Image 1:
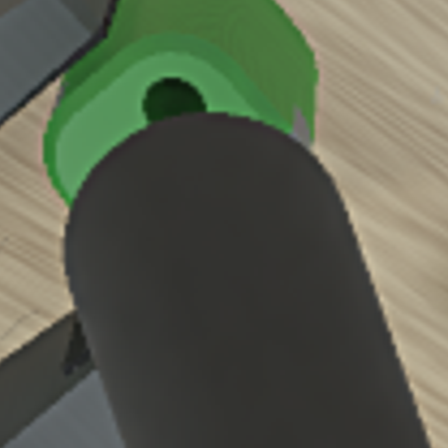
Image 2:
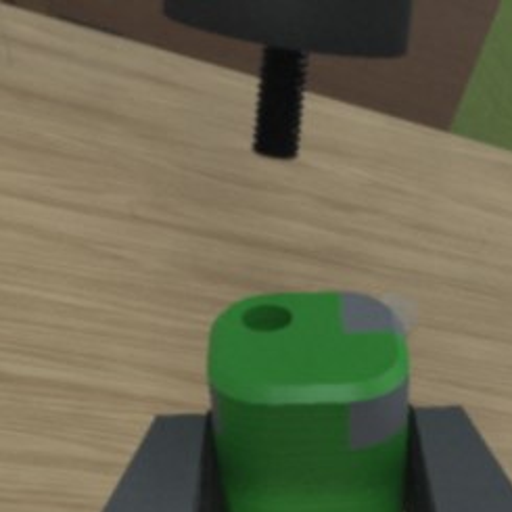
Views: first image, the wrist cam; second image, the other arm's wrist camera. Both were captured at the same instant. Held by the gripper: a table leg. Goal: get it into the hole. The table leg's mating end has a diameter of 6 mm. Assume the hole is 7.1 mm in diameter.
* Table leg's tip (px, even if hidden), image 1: (188, 194)
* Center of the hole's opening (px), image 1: (174, 108)
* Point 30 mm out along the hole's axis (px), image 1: (150, 223)
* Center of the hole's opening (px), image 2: (266, 317)
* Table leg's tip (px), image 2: (274, 153)
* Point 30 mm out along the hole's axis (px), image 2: (251, 91)
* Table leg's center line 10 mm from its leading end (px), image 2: (283, 66)
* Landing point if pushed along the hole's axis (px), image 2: (283, 309)
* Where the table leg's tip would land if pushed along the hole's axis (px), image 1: (203, 113)
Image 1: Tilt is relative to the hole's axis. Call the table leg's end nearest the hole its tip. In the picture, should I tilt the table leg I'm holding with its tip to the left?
No
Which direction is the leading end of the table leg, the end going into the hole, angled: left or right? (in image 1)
left
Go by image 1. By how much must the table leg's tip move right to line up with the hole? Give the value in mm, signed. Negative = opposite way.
-3.2
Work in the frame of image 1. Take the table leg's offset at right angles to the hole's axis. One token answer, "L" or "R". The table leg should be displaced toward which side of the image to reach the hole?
L
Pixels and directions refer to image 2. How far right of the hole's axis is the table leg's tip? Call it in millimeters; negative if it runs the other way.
2.4
